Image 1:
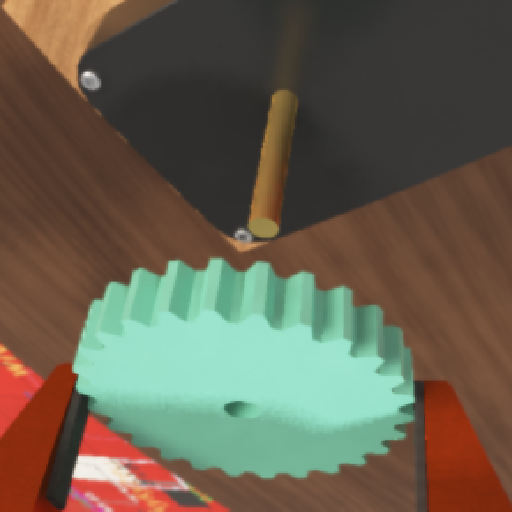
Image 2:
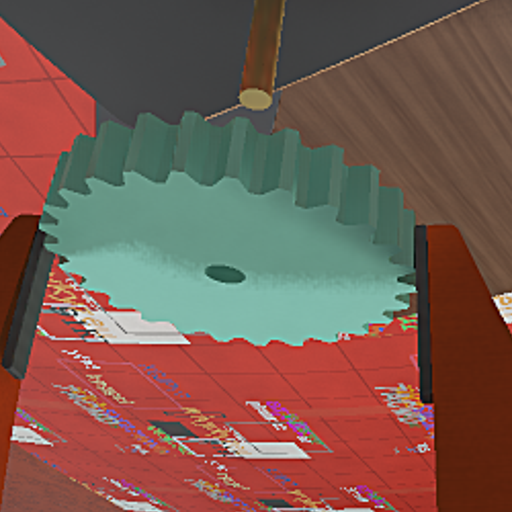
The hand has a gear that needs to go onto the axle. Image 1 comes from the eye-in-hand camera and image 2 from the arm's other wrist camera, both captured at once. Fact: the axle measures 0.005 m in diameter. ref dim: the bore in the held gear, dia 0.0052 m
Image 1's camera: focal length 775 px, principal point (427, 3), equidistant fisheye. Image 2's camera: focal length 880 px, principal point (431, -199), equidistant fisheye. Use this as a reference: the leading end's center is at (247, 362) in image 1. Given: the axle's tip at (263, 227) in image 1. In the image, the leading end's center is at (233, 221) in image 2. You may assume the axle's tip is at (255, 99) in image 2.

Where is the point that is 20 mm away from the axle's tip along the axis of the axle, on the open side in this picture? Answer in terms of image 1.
(247, 328)
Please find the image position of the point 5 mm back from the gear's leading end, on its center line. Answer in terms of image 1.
(244, 391)
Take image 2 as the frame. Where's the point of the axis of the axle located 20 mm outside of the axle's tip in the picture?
(240, 209)
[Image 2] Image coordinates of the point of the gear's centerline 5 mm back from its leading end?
(228, 253)
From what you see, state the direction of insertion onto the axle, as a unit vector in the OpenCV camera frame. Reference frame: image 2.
[-0.03, -0.51, 0.86]
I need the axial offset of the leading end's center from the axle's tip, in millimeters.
24
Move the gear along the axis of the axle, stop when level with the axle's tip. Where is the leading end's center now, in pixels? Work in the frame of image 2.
(252, 85)
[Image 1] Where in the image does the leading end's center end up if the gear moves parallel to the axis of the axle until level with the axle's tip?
(264, 240)
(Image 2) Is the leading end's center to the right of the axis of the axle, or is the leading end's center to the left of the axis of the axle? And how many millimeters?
1 mm left
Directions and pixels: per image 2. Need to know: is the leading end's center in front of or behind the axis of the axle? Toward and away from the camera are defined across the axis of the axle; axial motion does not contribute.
In front
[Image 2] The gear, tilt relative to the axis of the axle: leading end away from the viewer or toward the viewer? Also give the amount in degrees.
2° toward
